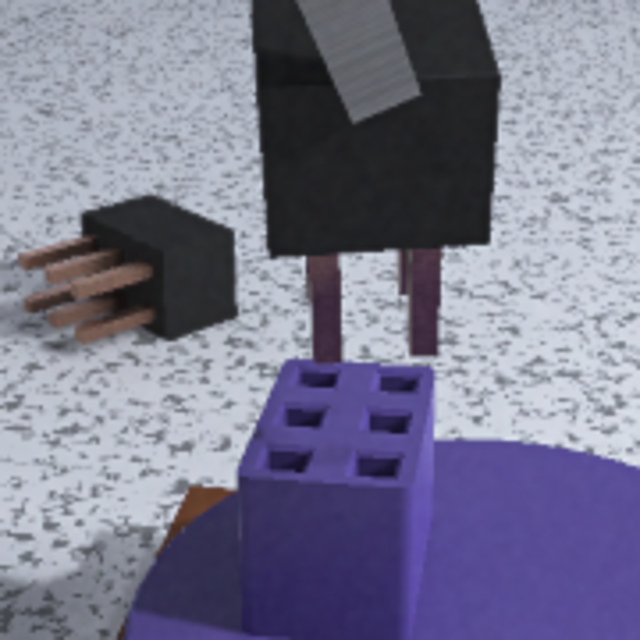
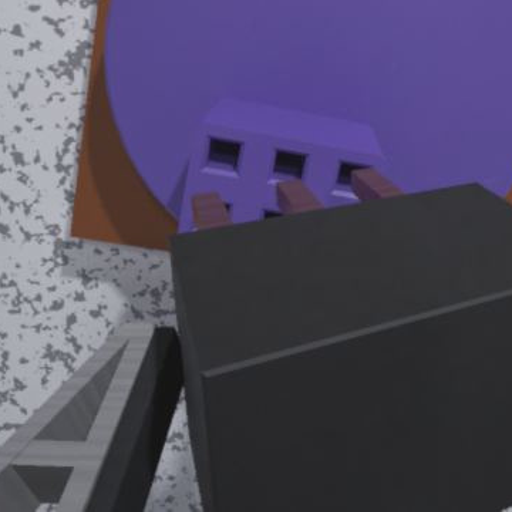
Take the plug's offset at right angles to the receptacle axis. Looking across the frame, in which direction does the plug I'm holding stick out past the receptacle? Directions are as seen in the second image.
To the right.
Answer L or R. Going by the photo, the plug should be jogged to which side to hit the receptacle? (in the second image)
L
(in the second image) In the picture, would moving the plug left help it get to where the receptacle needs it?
Yes
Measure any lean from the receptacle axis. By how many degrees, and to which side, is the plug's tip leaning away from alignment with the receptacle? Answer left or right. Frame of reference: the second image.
18 degrees, left
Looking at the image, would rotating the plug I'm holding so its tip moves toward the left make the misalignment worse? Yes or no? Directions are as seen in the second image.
Yes
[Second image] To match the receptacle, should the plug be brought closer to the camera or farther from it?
Farther
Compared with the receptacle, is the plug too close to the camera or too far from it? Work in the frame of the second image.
Too close
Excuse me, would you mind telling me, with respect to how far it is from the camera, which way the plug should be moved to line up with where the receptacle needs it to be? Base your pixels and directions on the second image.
Farther from the camera
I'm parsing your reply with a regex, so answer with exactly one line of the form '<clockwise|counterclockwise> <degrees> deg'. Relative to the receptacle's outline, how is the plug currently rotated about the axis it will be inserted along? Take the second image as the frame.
counterclockwise 13 deg
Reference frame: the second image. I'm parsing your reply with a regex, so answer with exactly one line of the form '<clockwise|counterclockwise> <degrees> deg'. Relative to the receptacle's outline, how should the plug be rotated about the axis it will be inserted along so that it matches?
clockwise 13 deg
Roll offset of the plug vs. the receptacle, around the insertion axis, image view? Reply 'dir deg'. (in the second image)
ccw 13
